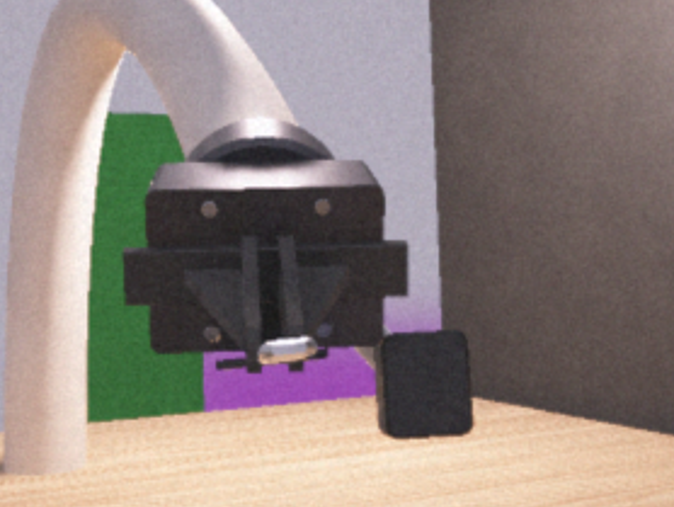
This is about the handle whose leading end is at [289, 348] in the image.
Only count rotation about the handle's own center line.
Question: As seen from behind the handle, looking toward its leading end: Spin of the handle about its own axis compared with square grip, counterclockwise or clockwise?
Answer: clockwise
